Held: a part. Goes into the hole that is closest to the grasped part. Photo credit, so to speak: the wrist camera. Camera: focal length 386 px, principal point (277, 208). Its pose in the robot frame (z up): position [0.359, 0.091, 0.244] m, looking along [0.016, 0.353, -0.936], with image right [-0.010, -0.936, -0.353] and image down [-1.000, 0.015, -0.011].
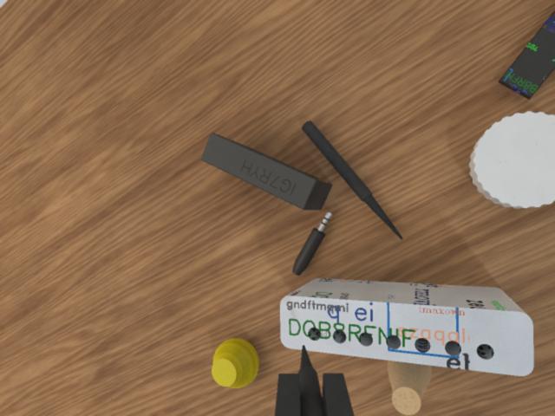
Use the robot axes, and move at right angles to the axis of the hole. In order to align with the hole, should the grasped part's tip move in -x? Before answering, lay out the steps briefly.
Move right ≈ 2.3 mm, along [-0.01, -1.00, 0.00]
Move down in the image ≈ -2.8 mm, along [-1.00, 0.01, 0.00]
x: 2.3 × -0.01 + -2.8 × -1.0 = 2.8 mm
Final answer: no
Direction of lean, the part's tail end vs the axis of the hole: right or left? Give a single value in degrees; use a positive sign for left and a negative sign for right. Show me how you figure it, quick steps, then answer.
Tip at (303, 346)
50 mm back along its center line: (310, 398)
If it were straight, that would be at (262, 392)
The difference has a component of 46.0 px right
At about 2.75 px/mm, that's 46.0 / 2.75 = 16.7 mm
Its tail end leans asin(16.7 / 50) = 20° that way, so its tip points left
Final answer: -20
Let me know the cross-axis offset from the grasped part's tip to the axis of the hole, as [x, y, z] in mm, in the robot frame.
[2.8, -2.3, 0.0]
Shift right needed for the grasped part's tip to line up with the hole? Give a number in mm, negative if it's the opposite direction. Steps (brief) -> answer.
Tip at (303, 346), hole at (314, 334)
Gap along the axis ≈ 11.1 mm
Pushed straight in, it lands at (309, 339)
Its miss has a component of 4.4 px left
Scale that way ≈ 1.95 px/mm
Offset = 4.4 / 1.95 = 2.3 mm
Final answer: 2.3
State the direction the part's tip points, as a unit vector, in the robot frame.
[0.02, 0.33, -0.94]
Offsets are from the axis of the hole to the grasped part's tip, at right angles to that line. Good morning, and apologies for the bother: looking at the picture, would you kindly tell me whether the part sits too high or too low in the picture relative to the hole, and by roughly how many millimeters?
Too low, by 2.8 mm
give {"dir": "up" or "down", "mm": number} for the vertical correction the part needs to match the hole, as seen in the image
{"dir": "up", "mm": 2.8}
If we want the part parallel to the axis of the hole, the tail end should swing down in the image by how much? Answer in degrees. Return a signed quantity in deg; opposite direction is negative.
-1
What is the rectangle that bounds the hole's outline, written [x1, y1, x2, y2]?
[307, 327, 320, 340]
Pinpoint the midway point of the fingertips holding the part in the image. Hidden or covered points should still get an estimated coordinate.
(310, 396)
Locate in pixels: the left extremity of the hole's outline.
(307, 333)
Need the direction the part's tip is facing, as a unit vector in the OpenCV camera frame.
[0.02, 0.00, 1.00]
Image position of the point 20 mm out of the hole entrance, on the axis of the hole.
(302, 347)
